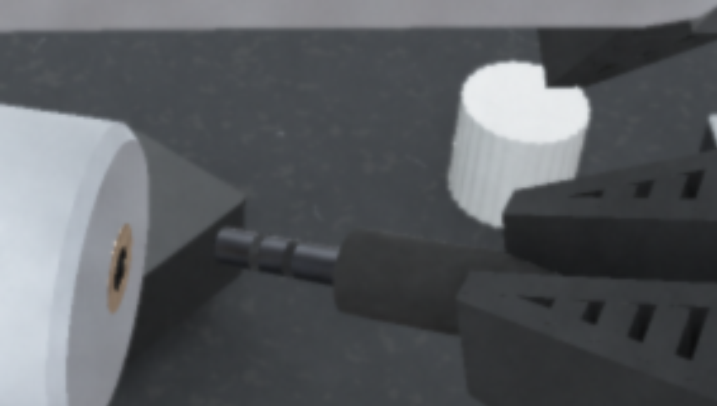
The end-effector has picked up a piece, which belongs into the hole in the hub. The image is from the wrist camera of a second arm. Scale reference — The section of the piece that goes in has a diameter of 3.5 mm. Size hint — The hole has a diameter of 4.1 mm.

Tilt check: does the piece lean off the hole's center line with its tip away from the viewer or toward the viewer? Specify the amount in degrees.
Away, 21.8°
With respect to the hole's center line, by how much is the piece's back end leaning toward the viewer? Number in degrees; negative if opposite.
21.8
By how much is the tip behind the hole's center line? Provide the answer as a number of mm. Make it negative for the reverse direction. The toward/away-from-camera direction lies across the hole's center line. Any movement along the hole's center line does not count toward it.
10.6
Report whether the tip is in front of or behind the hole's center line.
Behind
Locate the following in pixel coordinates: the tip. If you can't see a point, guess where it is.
[219, 244]
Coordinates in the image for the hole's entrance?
[119, 268]
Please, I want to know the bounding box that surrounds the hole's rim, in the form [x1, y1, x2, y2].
[113, 245, 126, 291]
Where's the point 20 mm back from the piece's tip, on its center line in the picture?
[414, 282]
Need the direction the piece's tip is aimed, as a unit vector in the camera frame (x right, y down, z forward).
[-0.81, -0.11, 0.57]
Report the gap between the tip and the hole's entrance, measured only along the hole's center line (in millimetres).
6.7 mm
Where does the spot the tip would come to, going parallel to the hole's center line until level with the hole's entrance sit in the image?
[149, 233]
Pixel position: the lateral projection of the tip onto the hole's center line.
[195, 281]
